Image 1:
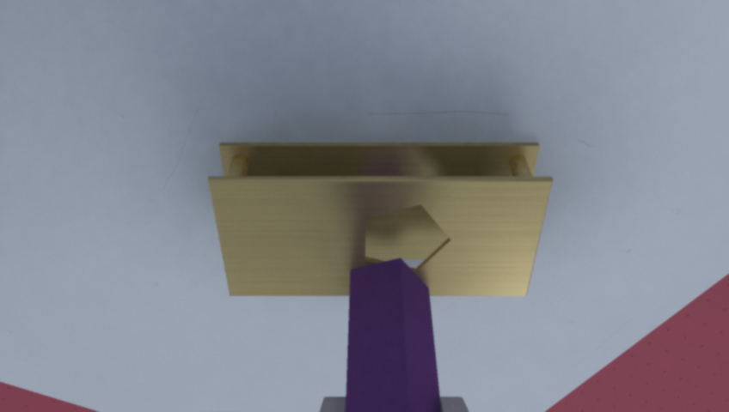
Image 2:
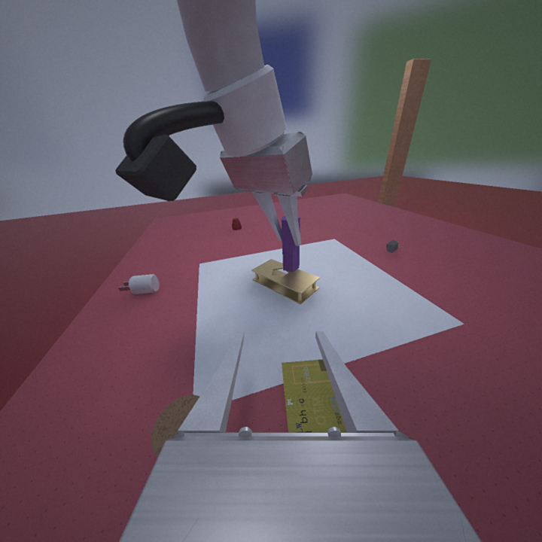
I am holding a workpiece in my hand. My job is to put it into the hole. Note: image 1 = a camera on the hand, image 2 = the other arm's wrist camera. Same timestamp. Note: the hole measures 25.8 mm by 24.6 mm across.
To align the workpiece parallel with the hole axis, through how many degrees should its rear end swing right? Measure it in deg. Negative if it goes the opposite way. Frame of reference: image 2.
-0.3

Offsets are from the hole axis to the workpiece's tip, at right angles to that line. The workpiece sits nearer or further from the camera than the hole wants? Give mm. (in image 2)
Further, 11.5 mm.

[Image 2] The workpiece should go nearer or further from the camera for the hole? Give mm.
Nearer, 11.5 mm.
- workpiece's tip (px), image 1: (385, 287)
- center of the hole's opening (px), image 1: (403, 239)
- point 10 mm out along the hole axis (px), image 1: (405, 264)
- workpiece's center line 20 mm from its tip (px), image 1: (387, 339)
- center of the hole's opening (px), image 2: (279, 272)
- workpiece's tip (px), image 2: (290, 267)
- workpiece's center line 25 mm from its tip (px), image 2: (290, 252)
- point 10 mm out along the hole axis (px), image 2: (279, 266)
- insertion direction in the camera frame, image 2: [0.07, 0.85, 0.52]
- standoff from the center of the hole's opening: 0.2 mm
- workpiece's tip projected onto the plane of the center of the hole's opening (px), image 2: (290, 267)
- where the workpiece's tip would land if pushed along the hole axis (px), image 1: (385, 287)
